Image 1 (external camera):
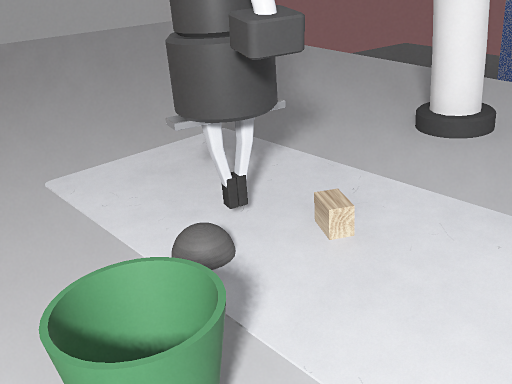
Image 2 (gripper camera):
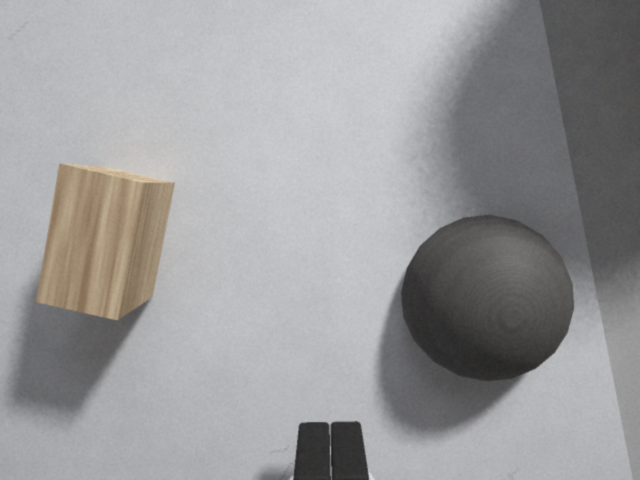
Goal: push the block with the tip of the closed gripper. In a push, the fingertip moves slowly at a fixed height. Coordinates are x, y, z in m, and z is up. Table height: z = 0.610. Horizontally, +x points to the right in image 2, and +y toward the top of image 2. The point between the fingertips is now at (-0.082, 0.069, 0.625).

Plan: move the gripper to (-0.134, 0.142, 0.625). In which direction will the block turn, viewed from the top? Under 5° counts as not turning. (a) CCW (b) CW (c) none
a

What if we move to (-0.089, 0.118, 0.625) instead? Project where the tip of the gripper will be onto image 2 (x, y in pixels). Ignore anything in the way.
(305, 270)

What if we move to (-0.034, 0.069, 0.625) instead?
(503, 445)
